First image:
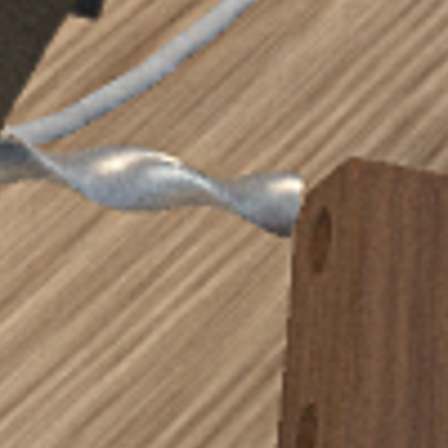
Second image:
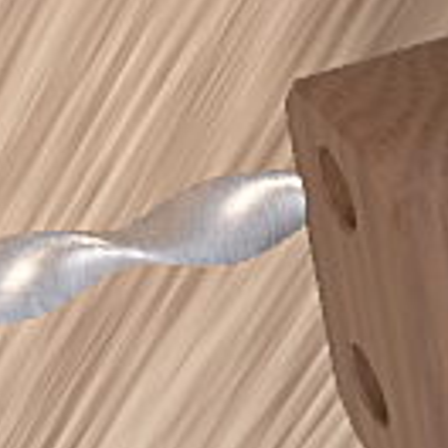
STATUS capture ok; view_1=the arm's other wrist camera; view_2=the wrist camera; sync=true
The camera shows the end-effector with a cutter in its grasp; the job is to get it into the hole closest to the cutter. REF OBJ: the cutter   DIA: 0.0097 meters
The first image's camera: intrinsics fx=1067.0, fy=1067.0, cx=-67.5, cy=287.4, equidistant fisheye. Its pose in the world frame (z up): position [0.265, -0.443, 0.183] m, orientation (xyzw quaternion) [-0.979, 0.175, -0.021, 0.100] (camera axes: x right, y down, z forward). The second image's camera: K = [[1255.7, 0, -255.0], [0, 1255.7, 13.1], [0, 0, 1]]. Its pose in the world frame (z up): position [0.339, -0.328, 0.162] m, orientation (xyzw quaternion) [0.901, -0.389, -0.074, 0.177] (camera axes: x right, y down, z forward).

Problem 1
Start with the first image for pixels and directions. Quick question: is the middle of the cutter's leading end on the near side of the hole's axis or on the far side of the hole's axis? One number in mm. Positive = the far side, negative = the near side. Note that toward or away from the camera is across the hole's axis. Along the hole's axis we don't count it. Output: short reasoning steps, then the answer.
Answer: The first image: leading end at (294, 206), hole at (317, 242)
The second image: leading end at (297, 200), hole at (333, 188)
Let g be the gap along the axis, d the offset away from the first image's camera, and s the offset downward in the first image
s ≈ -4.7 mm
In the first image it looks 4.2 mm out along the axis: 0.95 g + 0.32 d = 4.2
In the second image it looks 0.2 mm across the axis (down is positive): -0.81 d + 0.59 s = 0.2
Solving: g = 5.7 mm, d = -3.7 mm
Answer: -3.7
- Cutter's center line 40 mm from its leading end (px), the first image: (24, 162)
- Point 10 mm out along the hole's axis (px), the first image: (255, 232)
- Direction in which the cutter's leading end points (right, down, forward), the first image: [0.99, 0.14, -0.02]
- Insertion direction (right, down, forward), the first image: [0.99, 0.14, -0.02]
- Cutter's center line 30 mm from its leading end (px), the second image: (34, 272)
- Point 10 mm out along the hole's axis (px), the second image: (247, 211)
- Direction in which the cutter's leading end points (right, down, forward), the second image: [0.95, -0.29, -0.11]
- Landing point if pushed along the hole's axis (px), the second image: (348, 186)
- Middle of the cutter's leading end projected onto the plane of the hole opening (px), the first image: (330, 212)
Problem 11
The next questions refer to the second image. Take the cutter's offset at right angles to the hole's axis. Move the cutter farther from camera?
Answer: Yes
